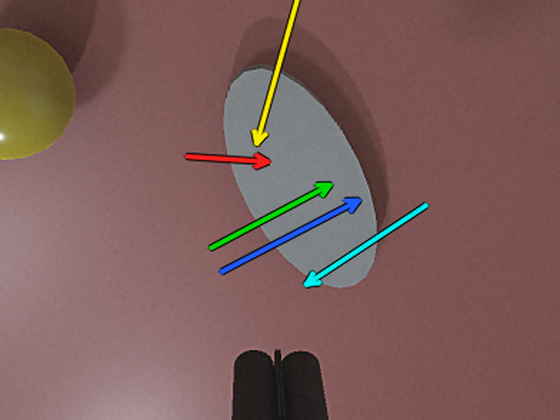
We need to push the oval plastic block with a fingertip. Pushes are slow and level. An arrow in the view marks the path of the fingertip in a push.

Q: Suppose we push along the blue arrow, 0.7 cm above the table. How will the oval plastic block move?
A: It slides, and turns counterclockwise by about 45° (seen from above).
